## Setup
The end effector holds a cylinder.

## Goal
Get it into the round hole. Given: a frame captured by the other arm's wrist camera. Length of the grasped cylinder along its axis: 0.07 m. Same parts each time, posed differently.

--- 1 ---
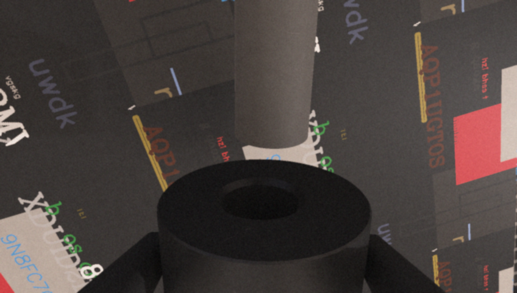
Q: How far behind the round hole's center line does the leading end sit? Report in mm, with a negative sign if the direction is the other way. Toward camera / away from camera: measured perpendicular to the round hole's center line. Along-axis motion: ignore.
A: 0
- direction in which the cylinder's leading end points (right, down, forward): [-0.02, 0.91, 0.41]

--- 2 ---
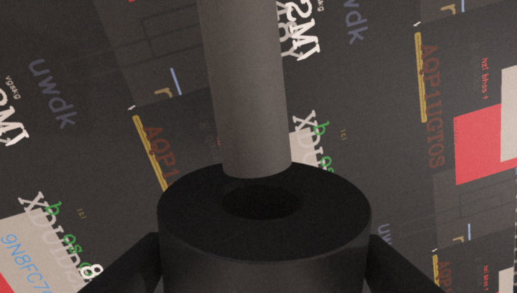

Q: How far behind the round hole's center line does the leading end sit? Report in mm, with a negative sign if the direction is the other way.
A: 3
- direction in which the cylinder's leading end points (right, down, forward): [0.12, 0.94, 0.31]

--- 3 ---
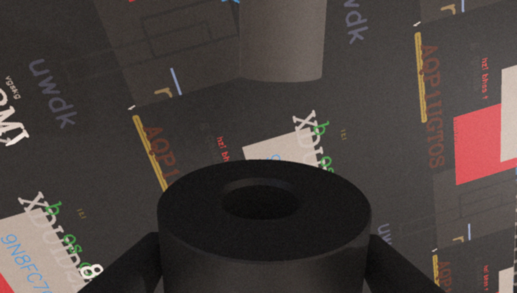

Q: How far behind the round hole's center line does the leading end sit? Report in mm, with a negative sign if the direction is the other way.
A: -6
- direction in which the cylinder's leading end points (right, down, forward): [-0.01, 0.94, 0.34]

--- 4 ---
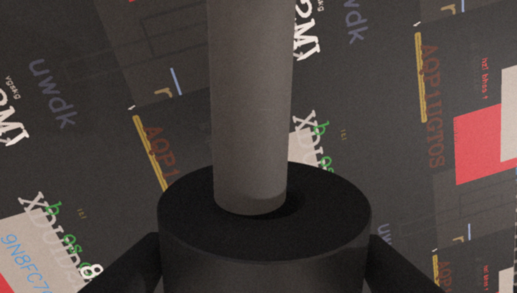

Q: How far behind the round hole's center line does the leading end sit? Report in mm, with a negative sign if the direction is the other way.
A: -5
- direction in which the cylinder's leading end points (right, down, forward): [-0.02, 0.91, 0.41]

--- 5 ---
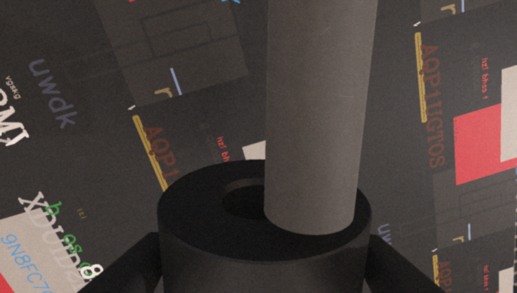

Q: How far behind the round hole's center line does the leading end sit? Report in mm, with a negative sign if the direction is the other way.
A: -26
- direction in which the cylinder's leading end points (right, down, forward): [-0.01, 0.94, 0.34]

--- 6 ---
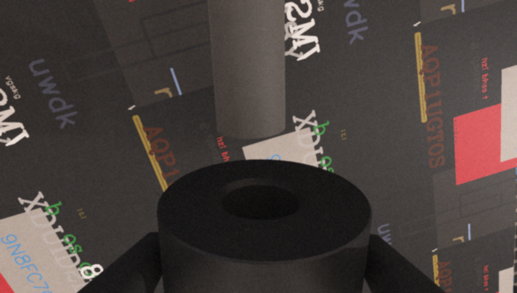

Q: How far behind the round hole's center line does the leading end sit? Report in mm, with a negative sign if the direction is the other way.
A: 8
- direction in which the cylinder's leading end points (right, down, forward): [0.03, 0.93, 0.36]

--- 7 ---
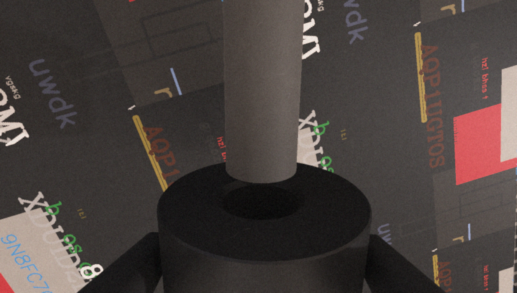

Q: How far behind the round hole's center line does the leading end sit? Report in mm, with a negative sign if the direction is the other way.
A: 0
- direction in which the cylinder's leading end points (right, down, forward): [-0.01, 0.94, 0.34]

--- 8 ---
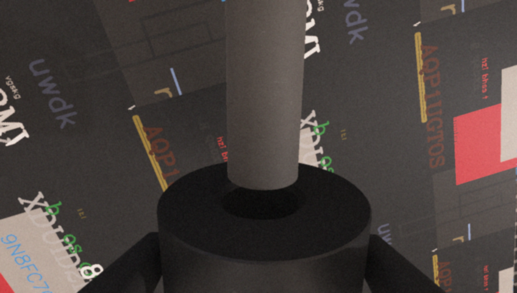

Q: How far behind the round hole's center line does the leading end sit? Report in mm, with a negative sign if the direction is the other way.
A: 0
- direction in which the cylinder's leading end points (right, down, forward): [-0.02, 0.94, 0.34]
